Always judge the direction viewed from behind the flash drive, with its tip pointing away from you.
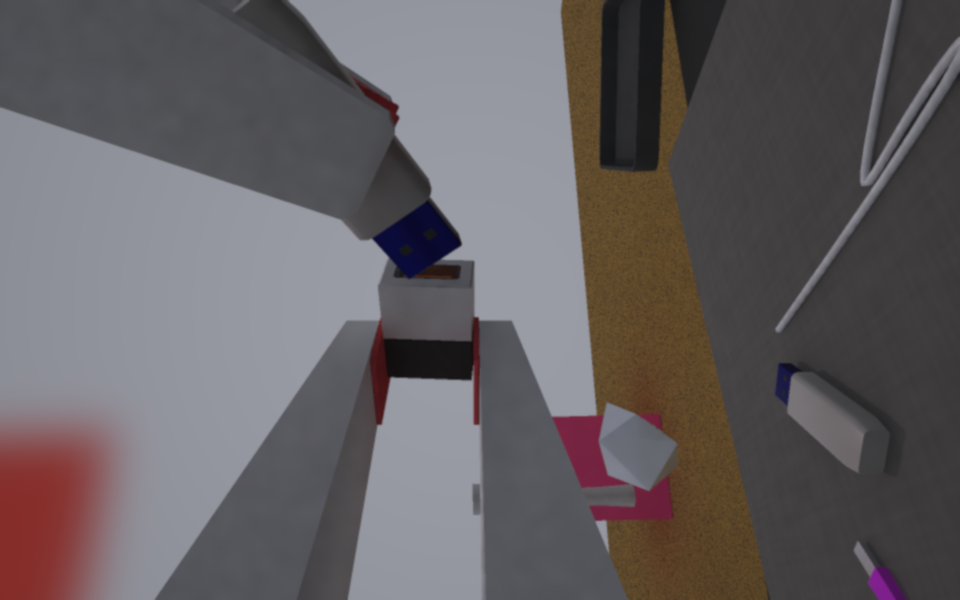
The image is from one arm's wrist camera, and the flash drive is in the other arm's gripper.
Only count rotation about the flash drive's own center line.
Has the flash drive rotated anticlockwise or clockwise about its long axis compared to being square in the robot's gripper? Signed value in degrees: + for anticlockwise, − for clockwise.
-3
